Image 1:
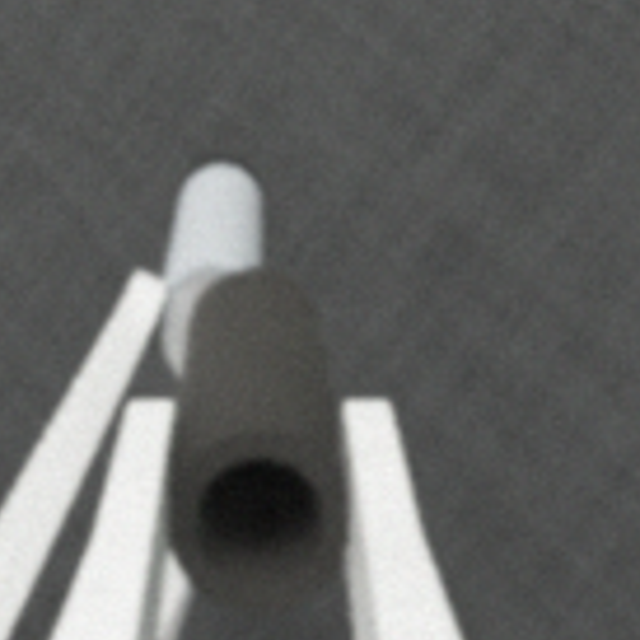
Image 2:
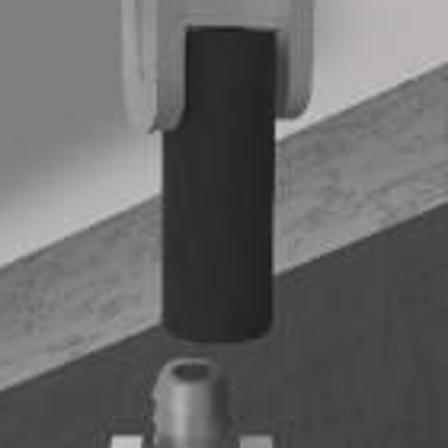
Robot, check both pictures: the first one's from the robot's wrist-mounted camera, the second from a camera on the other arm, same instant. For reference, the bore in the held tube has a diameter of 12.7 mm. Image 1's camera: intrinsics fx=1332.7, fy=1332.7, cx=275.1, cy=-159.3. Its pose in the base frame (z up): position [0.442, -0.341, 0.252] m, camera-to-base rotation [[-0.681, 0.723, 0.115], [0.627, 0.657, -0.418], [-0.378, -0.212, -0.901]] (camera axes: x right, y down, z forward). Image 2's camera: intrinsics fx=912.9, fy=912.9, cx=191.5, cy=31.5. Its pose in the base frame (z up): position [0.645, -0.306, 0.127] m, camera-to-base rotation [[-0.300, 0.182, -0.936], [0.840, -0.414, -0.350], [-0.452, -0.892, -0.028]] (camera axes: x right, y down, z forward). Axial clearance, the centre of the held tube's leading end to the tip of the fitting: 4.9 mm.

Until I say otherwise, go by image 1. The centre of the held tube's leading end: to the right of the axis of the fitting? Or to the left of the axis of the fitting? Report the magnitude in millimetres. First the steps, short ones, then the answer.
Leading end at (254, 334), fitting at (206, 353)
Gap along the axis ≈ 4.9 mm
Pushed straight on, it lands at (254, 320)
Its miss has a component of 46.5 px right
Scale that way ≈ 7.28 px/mm
Offset = 46.5 / 7.28 = 6.4 mm
Answer: Right, 6.4 mm

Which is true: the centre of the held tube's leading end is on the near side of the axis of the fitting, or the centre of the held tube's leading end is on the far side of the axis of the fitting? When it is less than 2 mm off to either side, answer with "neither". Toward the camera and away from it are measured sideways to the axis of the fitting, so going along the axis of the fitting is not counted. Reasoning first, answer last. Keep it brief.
Image 1: leading end at (254, 334), fitting at (206, 353)
Image 2: leading end at (216, 322), fitting at (192, 371)
Let g be the gap along the axis, d the offset away from image 1's camera, and s the offset to the right in image 1
s ≈ 6.4 mm
In image 1 it looks -2.9 mm out along the axis: 0.39 g + 0.92 d - 0.04 s = -2.9
In image 2 it looks 7.4 mm out along the axis: 0.9 g - 0.4 d + 0.16 s = 7.4
Solving: g = 4.9 mm, d = -4.9 mm
Answer: Near side

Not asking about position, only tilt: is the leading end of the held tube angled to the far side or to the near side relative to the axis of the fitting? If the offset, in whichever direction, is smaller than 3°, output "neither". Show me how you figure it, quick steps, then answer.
If it were straight, the held tube would be seen about 22° from end-on
It's seen about 21° from end-on
Its back end leans 22 - 21 = 1° to the near side, so its leading end points to the far side
Answer: neither
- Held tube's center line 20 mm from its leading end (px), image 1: (256, 398)
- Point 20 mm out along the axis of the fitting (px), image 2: (192, 246)
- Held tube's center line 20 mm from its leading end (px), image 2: (217, 202)
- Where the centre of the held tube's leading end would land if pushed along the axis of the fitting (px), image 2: (216, 351)
